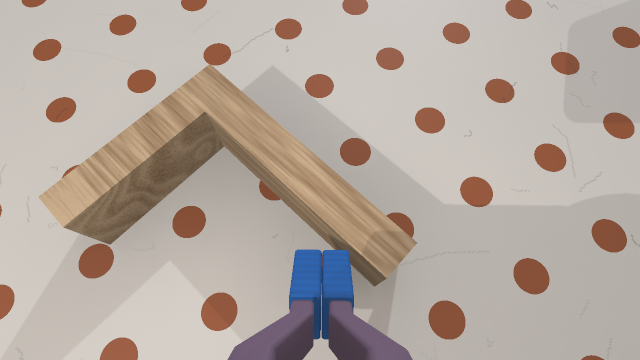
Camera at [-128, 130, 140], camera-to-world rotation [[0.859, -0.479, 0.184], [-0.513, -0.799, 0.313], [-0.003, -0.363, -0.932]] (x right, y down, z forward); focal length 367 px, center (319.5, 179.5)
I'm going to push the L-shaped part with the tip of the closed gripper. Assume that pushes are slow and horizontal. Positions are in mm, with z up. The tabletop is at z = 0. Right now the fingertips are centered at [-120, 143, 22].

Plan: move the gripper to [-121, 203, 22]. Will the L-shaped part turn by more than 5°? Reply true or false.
true

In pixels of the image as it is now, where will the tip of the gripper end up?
[236, 127]

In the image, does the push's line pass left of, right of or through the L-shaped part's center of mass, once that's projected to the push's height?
Right of it

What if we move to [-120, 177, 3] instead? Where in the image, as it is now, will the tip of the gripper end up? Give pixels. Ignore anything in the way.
[277, 200]

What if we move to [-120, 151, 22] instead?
[309, 249]
